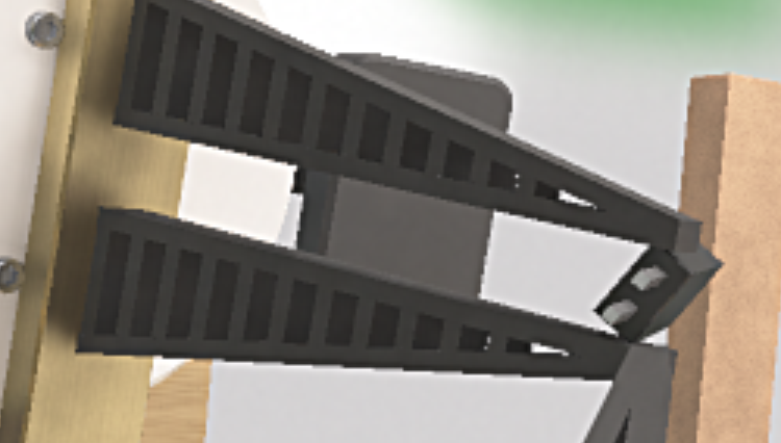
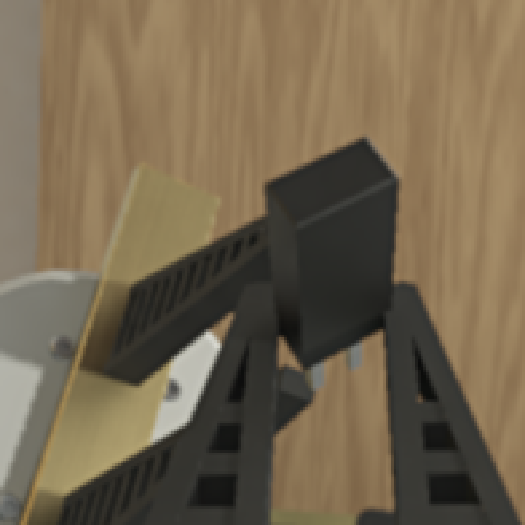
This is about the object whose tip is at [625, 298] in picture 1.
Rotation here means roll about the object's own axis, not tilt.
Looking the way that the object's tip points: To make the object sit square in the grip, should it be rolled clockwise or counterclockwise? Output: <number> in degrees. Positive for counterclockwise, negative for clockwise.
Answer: -30
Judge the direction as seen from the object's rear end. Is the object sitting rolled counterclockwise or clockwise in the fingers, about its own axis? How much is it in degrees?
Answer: 30° counterclockwise
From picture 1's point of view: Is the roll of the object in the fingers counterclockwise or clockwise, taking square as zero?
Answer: clockwise
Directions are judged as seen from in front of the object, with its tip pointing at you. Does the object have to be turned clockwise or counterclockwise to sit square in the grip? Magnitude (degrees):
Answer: 30° counterclockwise
